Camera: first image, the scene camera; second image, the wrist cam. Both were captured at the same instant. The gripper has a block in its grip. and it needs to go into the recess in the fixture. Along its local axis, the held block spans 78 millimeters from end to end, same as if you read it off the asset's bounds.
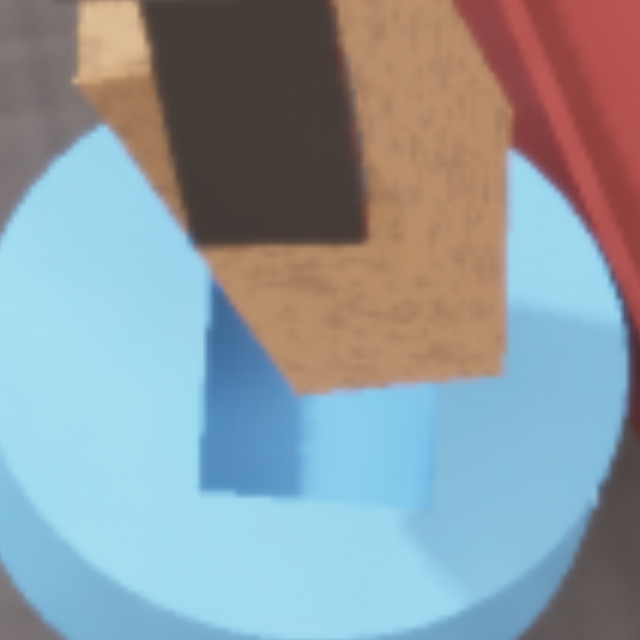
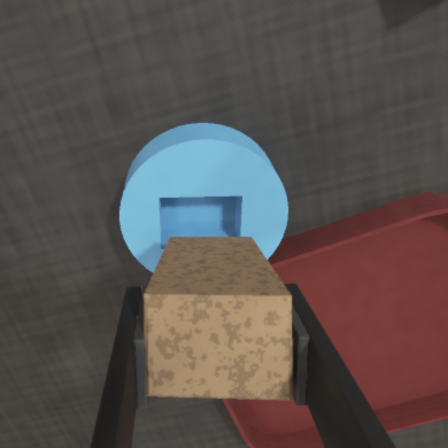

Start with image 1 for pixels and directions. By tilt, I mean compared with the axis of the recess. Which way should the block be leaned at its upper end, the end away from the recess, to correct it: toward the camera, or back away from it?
Back away from it
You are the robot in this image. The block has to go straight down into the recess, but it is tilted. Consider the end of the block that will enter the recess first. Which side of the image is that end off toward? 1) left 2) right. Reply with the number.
2
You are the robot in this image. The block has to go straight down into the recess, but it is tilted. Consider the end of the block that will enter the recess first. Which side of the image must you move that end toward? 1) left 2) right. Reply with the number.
1
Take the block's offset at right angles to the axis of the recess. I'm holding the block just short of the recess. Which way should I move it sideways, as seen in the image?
Left.
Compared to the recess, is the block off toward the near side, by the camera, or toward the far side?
Toward the far side, 4.1 mm.
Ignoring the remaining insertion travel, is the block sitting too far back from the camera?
Yes.
